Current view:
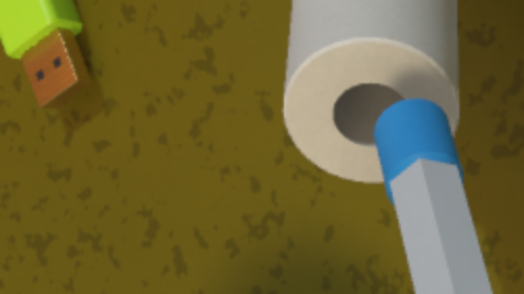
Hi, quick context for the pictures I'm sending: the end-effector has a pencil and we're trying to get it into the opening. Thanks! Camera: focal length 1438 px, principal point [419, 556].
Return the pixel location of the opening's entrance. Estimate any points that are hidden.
[371, 115]
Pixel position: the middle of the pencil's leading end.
[410, 125]
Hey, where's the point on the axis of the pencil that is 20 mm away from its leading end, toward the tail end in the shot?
[436, 227]
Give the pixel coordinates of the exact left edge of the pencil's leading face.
[380, 128]
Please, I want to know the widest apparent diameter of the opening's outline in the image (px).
77
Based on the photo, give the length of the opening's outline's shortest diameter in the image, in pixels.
63
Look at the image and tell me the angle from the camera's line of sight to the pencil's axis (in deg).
38
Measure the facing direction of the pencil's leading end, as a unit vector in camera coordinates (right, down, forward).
[-0.16, -0.80, 0.58]
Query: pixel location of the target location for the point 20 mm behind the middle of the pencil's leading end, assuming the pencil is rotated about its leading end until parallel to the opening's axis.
[409, 231]
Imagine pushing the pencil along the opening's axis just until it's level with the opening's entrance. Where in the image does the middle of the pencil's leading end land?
[410, 92]
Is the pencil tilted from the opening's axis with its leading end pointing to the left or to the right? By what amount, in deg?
10° left
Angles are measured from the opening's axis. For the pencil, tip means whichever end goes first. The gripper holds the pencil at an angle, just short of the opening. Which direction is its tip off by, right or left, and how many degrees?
Left, 10 degrees
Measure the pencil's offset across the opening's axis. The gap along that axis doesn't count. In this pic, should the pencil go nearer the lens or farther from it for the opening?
Farther
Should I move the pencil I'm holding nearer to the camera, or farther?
I should move it farther.
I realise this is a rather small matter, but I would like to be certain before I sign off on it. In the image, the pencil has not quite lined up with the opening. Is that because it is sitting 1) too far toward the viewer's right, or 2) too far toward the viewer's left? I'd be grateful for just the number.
1
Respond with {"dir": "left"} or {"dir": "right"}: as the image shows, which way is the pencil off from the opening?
{"dir": "right"}
